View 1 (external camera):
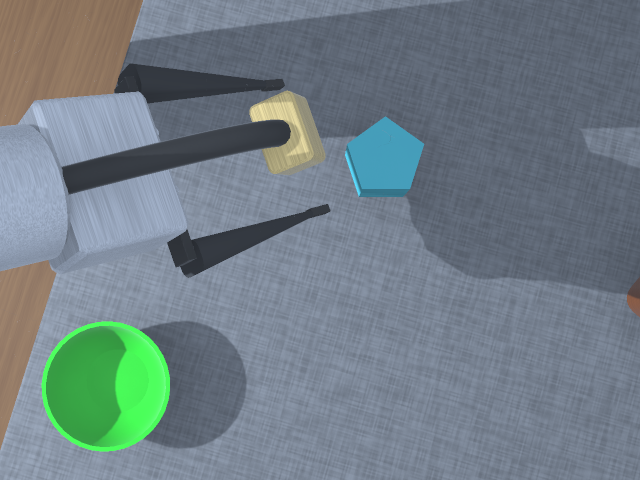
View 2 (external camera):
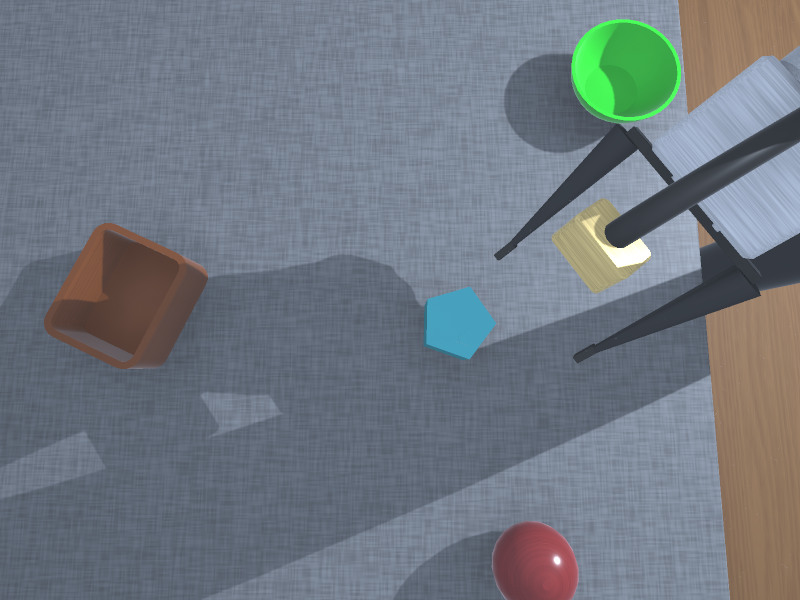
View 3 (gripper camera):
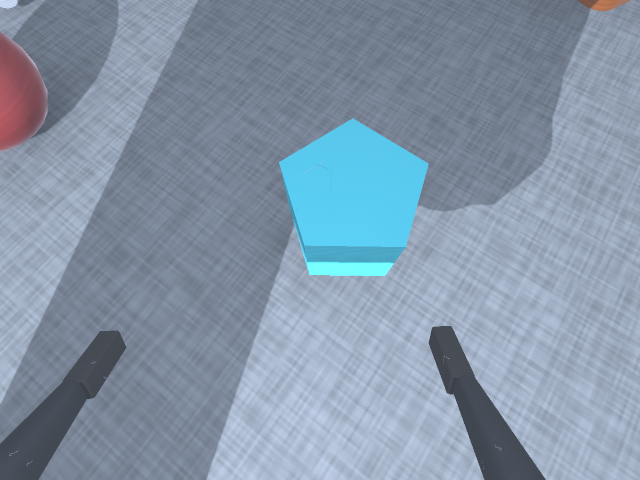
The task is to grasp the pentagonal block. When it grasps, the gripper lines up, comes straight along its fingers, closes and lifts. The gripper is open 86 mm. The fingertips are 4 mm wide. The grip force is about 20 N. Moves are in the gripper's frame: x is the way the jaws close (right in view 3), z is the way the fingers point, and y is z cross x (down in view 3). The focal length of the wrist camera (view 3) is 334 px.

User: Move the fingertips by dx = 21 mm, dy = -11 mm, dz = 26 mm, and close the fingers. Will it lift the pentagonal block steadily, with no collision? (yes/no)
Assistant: no
